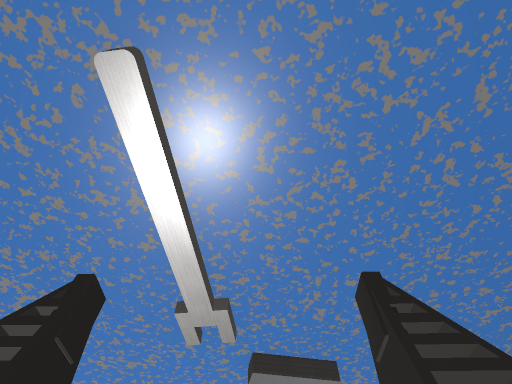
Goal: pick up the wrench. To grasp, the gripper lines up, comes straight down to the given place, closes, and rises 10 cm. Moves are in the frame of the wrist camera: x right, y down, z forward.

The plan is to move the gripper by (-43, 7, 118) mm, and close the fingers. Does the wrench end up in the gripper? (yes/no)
yes
